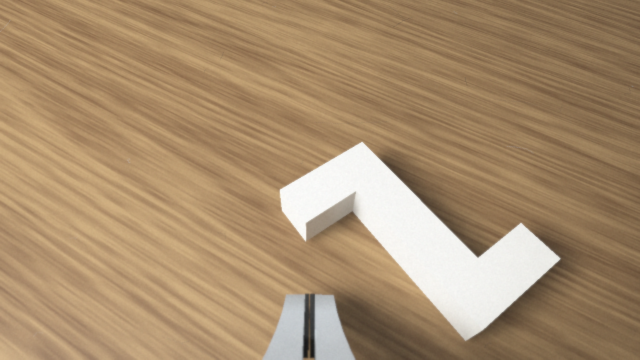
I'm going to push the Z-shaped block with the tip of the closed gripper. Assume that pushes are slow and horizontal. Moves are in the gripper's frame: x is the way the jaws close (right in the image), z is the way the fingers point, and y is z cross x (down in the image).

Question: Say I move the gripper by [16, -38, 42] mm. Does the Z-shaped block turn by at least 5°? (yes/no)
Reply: yes

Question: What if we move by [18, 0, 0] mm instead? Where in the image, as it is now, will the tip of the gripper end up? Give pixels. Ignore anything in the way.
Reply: [359, 302]
